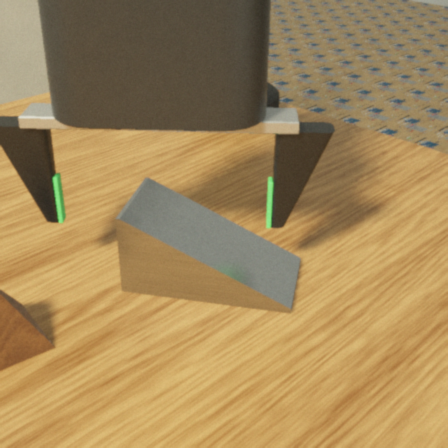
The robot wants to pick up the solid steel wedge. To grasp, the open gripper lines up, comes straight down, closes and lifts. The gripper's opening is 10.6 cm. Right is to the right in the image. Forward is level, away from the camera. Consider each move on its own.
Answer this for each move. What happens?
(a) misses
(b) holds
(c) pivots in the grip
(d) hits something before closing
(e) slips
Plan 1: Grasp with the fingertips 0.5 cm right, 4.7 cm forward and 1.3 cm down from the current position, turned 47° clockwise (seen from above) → d
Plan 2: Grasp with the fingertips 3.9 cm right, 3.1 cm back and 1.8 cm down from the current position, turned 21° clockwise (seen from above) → d
